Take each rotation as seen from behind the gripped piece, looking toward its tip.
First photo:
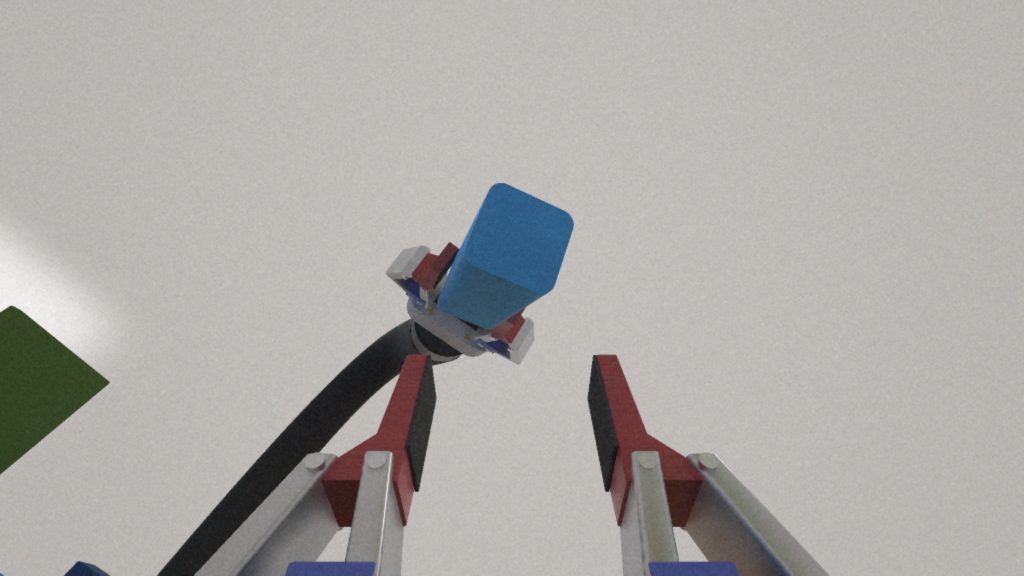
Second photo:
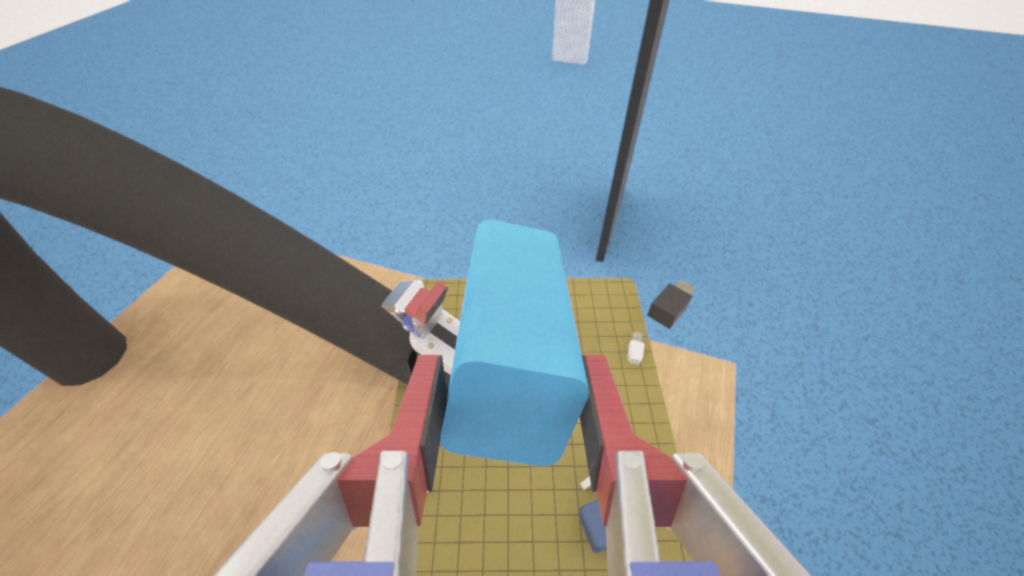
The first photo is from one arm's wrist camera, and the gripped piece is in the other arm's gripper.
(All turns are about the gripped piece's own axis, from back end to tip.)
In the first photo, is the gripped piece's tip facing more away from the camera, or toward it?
Toward

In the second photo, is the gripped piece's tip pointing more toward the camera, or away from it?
Away

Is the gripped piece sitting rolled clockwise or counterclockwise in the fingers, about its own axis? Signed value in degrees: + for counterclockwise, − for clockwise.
-12.9
